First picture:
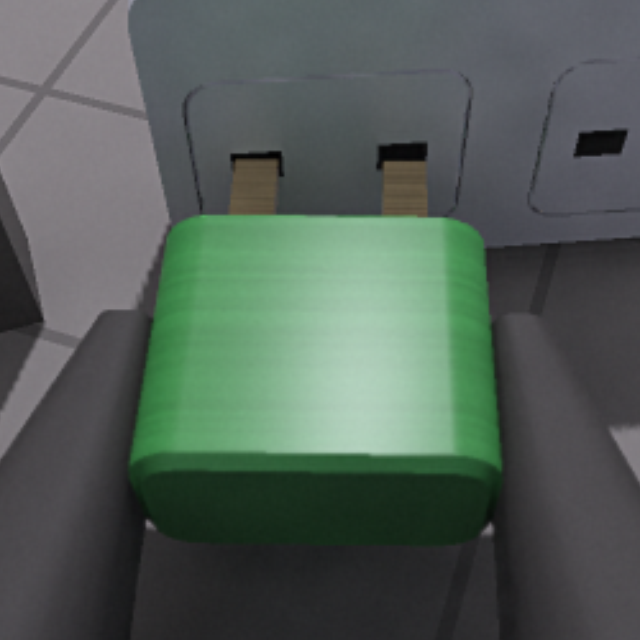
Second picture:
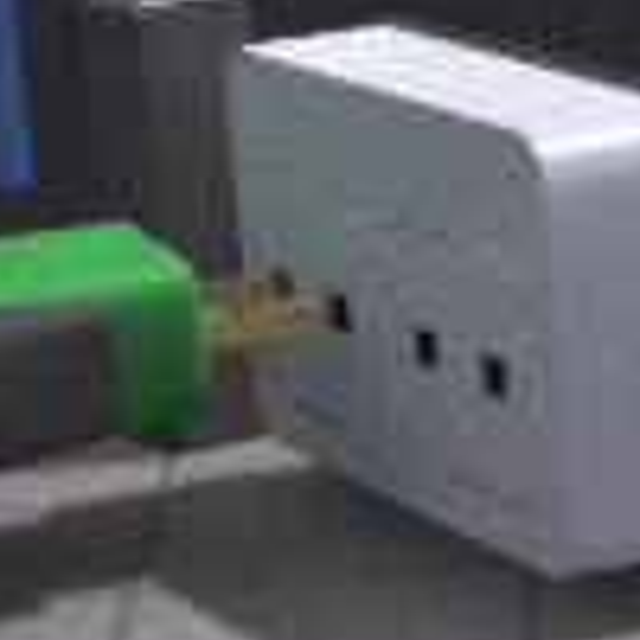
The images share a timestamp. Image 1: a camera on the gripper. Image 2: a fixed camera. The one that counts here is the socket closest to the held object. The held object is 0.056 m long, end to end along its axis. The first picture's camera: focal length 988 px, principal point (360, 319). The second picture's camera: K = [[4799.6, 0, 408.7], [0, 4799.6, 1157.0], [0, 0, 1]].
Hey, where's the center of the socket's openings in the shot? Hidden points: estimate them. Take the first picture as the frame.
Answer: (330, 160)
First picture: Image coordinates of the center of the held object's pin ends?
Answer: (330, 167)
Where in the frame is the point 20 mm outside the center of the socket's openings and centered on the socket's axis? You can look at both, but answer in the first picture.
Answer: (341, 263)
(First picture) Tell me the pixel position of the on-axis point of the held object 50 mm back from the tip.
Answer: (318, 466)
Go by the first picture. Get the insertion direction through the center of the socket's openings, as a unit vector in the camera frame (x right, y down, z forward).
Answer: [-0.10, -0.81, 0.58]
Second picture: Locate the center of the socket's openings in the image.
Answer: (310, 300)
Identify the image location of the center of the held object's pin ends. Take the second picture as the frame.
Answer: (298, 301)
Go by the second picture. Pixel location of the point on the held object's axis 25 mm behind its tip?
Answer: (124, 325)
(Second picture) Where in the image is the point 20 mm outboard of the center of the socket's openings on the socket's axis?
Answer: (176, 323)
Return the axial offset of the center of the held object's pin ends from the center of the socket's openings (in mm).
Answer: 1.7 mm
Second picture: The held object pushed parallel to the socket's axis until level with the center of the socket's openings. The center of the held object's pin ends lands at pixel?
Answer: (310, 299)
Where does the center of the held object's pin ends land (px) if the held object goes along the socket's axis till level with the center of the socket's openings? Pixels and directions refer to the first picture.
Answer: (329, 159)
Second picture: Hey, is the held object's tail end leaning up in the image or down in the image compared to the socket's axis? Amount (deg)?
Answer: up, 2°
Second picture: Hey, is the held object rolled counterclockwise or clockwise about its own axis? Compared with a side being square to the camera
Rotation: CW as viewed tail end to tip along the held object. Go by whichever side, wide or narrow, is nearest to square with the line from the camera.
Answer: clockwise
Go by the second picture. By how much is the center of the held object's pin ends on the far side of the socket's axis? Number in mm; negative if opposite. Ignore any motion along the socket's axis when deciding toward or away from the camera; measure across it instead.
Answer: 0.0
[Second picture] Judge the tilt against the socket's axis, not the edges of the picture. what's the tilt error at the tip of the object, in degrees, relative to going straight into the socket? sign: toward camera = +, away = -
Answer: +6°
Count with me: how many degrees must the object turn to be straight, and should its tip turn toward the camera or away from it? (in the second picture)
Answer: 6 degrees, away from the camera.
